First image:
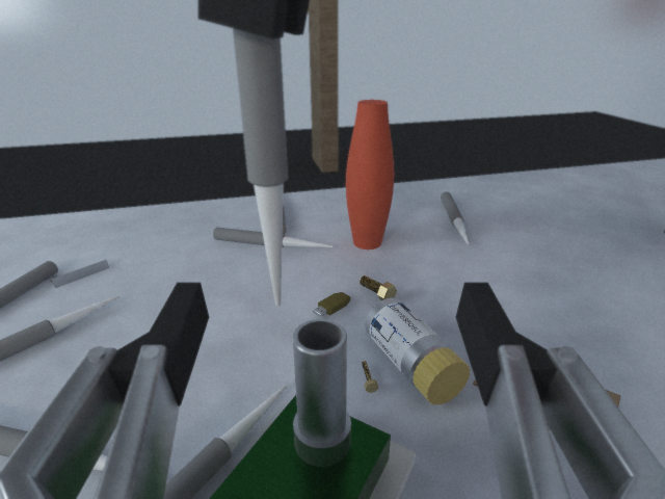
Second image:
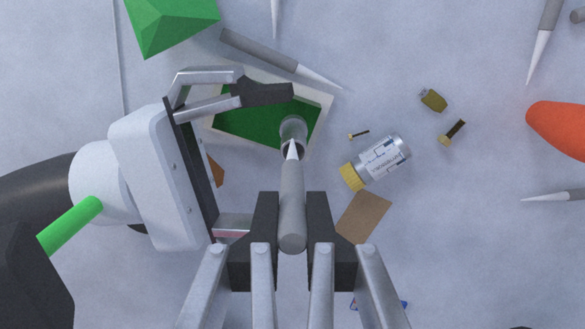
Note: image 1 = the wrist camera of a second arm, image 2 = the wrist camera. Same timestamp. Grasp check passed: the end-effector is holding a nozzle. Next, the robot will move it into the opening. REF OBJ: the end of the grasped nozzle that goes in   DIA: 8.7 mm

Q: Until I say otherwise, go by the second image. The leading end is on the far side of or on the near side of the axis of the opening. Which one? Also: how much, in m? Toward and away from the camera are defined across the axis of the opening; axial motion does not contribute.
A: near side, 0.0141 m

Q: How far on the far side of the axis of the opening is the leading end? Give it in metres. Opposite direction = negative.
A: -0.0141

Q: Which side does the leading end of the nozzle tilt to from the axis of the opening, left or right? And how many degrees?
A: 0.0°
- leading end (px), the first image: (278,304)
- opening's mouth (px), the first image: (319,335)
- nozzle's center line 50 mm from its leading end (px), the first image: (266,161)
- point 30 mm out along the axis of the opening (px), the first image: (317,261)
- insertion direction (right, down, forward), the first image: [0.01, 0.88, 0.48]
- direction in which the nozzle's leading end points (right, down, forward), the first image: [0.00, 0.88, 0.48]
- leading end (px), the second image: (292,139)
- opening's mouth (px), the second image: (293,152)
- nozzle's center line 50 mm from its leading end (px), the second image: (292,172)
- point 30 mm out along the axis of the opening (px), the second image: (293,170)
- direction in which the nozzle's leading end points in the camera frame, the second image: [0.00, -0.41, 0.91]
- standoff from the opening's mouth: 0.0123 m
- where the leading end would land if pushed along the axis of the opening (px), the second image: (292,133)
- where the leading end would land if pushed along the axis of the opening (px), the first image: (280,332)
